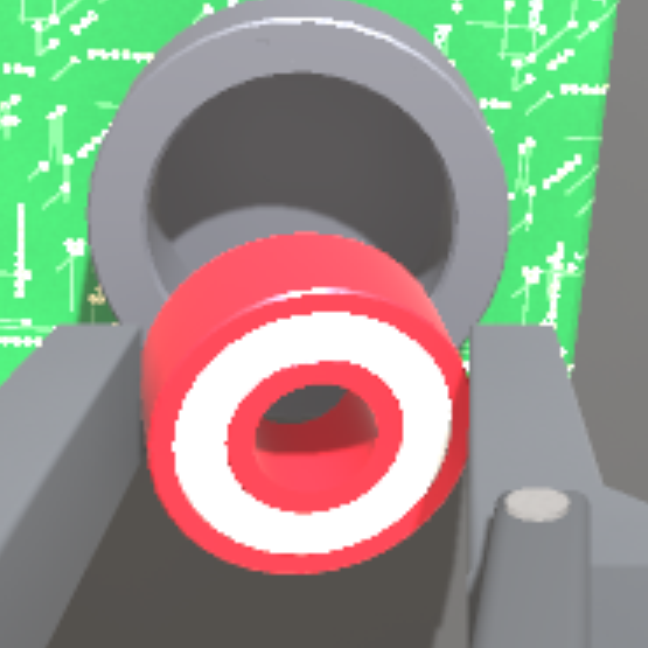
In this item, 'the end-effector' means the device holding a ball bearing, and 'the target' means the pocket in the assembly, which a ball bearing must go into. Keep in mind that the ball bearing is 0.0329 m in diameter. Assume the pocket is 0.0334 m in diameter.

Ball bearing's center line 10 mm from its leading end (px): (310, 421)
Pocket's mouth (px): (301, 226)
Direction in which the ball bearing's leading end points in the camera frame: [-0.25, -0.40, 0.88]
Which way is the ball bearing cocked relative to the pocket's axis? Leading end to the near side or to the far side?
Near side
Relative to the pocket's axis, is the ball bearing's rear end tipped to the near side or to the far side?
Far side
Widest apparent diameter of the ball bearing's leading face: 309 px
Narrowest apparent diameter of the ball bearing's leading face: 264 px
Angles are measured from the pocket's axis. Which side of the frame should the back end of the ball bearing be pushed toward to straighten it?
Left
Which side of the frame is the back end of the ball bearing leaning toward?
Right
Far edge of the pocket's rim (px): (295, 367)
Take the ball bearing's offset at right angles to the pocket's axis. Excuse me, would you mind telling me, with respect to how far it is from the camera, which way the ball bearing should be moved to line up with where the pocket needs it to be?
Nearer the camera
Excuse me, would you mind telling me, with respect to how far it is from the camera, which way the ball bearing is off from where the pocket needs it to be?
Too far from the camera
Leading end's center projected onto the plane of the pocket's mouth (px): (296, 343)
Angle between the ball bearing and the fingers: 17°
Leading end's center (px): (295, 373)
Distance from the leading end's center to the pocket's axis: 14 mm
